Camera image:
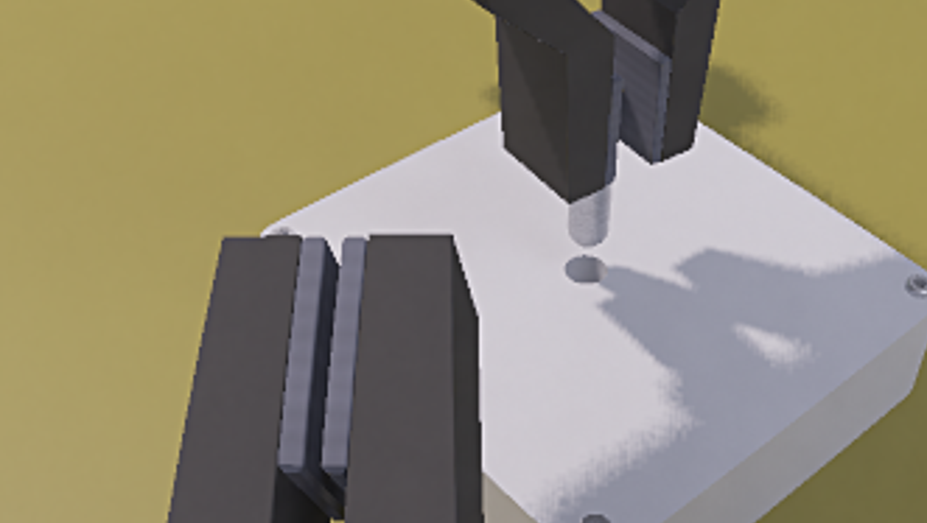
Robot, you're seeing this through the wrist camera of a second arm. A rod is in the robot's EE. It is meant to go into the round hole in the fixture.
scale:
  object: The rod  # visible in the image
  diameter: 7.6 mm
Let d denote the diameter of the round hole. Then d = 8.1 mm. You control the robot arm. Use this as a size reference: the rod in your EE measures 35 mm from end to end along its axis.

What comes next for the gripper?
It's lined up and straight, so push it straight in.
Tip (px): (587, 241)
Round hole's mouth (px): (585, 269)
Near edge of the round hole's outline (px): (584, 284)
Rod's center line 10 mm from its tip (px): (590, 199)
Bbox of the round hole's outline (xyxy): [564, 255, 607, 284]
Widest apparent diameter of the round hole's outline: 43 px
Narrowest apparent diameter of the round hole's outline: 29 px
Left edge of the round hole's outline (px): (564, 268)
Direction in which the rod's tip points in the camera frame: [-0.06, 0.71, 0.70]
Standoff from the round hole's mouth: 6.9 mm
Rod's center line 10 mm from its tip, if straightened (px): (590, 199)
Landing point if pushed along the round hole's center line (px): (585, 269)
